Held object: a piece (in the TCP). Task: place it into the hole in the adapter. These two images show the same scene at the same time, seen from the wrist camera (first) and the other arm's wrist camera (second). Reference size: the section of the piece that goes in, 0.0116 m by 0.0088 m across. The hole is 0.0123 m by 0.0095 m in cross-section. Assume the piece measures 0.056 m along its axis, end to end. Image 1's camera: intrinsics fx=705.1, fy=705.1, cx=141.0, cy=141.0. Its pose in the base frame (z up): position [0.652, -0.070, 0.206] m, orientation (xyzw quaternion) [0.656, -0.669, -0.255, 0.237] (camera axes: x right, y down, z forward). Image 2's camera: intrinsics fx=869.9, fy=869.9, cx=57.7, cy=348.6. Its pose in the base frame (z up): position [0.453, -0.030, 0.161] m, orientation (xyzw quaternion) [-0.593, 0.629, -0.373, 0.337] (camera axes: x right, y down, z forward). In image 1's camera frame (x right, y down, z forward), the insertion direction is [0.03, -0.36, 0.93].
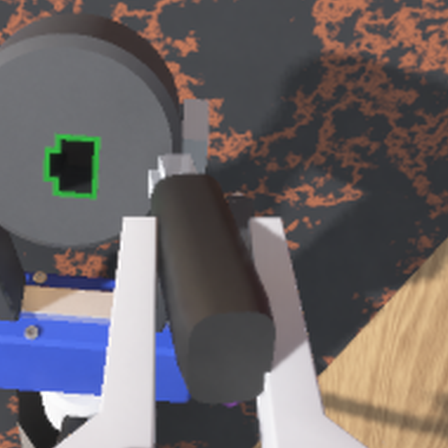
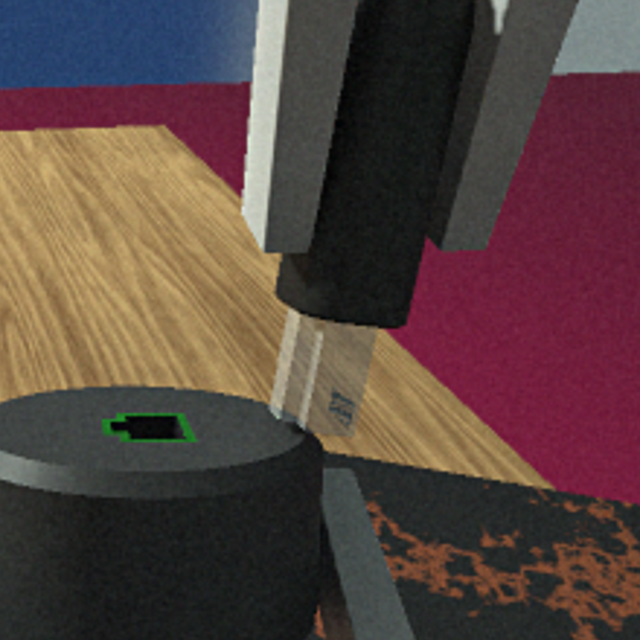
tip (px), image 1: [173, 178]
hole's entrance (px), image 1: [76, 166]
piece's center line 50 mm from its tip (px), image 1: [222, 331]
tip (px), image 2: [313, 421]
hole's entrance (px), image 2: [154, 427]
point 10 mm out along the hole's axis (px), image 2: [155, 354]
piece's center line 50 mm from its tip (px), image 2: [395, 28]
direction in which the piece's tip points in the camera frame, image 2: [-0.13, 0.96, 0.23]
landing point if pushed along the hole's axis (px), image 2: [313, 427]
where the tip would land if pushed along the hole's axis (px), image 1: [173, 176]
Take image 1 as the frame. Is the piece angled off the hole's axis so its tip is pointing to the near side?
yes
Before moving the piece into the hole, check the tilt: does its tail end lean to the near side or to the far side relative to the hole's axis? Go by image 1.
far side
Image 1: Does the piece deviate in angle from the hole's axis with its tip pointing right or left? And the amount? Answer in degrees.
left, 8°
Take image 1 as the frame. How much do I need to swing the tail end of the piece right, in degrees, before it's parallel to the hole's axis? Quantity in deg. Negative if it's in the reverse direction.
-8
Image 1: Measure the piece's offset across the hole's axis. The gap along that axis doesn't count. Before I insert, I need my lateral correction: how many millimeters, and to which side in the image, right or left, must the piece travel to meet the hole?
21 mm, left
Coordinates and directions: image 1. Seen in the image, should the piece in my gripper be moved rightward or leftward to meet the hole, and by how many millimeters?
Leftward, 21 mm
